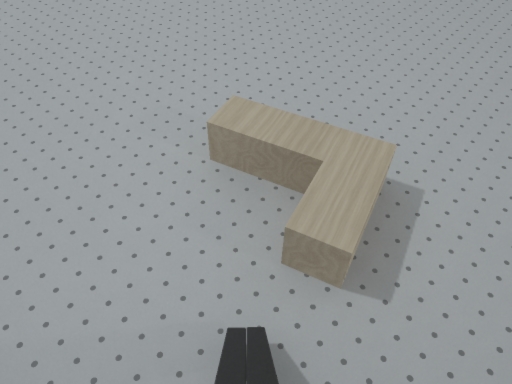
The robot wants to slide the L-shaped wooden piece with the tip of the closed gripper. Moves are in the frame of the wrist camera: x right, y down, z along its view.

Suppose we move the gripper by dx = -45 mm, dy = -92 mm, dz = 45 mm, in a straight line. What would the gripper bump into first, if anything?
Nothing
